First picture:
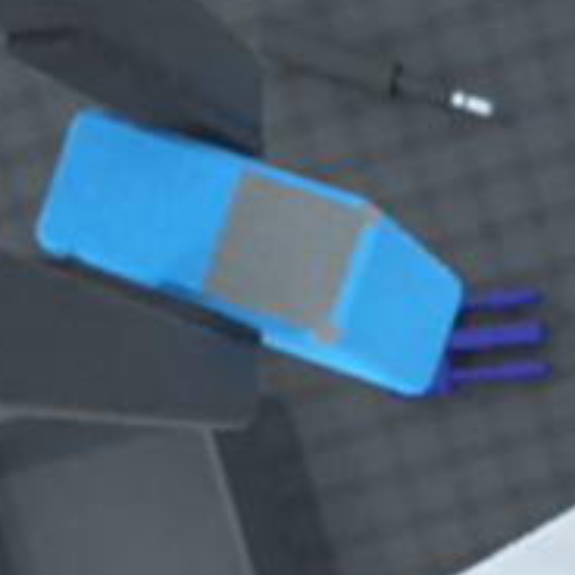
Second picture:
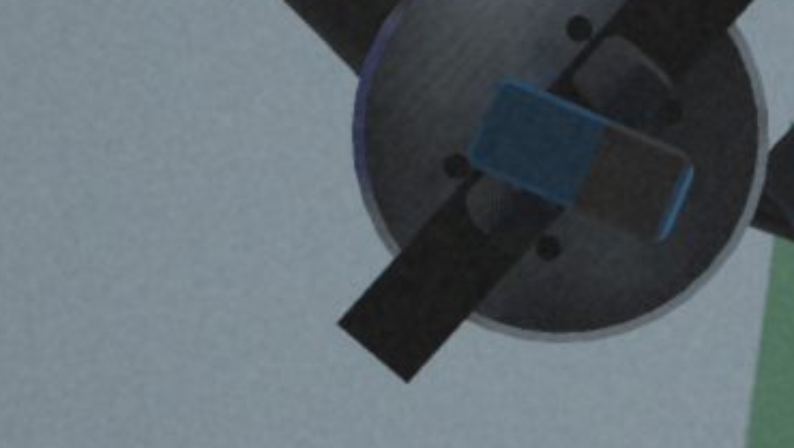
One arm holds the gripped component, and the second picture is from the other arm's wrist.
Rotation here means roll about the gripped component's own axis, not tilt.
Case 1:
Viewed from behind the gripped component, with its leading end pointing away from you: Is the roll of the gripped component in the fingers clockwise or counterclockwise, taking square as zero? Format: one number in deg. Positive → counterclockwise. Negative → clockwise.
-18.6
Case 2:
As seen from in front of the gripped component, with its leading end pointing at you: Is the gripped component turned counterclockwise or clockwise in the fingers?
Counterclockwise
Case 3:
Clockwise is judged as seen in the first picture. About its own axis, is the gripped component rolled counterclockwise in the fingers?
No
